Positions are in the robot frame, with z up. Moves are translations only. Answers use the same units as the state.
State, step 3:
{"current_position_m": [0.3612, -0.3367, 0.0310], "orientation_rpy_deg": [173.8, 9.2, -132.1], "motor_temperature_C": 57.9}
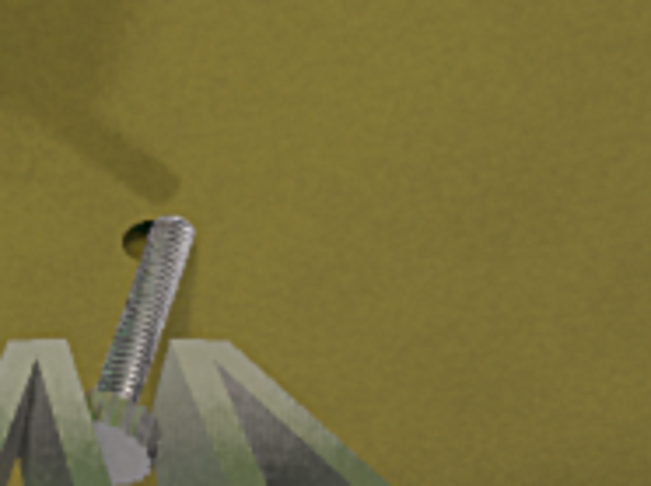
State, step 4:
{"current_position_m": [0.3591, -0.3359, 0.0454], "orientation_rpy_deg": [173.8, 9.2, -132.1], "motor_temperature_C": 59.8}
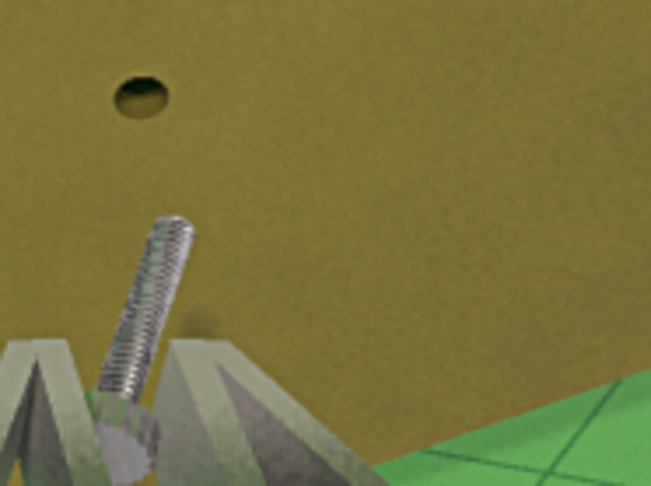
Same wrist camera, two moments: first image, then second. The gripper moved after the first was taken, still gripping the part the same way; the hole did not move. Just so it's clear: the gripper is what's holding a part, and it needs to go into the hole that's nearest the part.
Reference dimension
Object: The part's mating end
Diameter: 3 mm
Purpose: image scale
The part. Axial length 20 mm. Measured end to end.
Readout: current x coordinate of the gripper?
0.3591 m

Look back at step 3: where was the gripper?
[0.3612, -0.3367, 0.0310]

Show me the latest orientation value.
[173.8, 9.2, -132.1]
